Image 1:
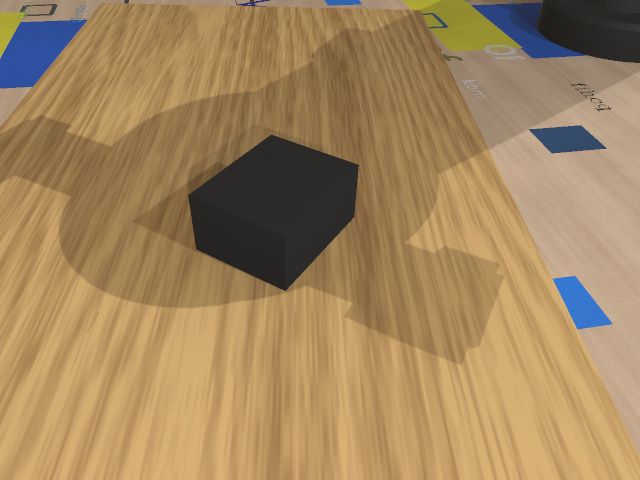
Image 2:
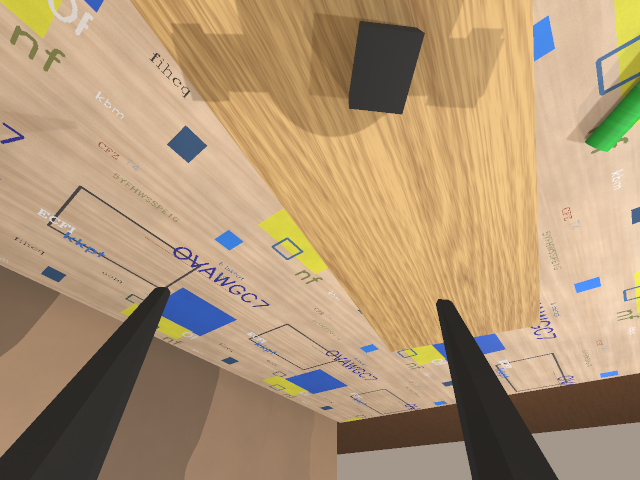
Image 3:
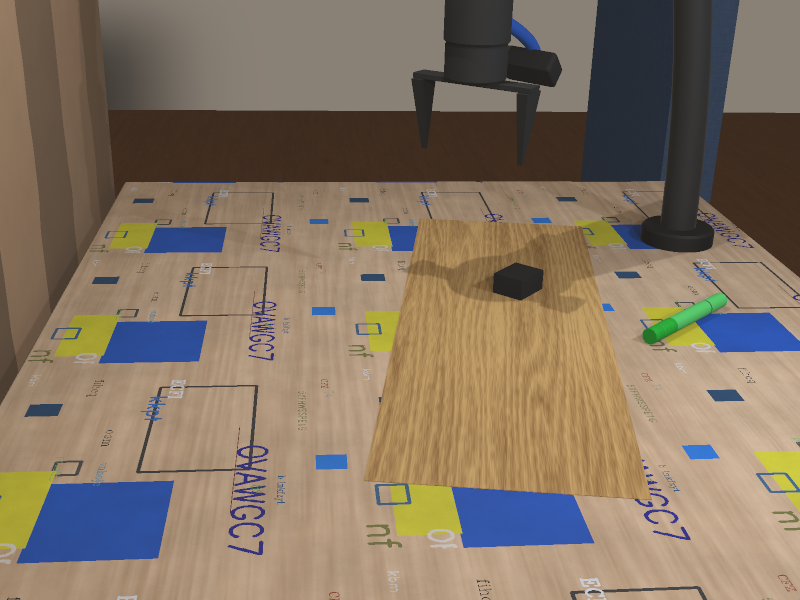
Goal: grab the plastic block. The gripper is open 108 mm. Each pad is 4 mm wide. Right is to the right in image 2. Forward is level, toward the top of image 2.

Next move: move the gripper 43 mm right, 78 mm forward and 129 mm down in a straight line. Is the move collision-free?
Yes.
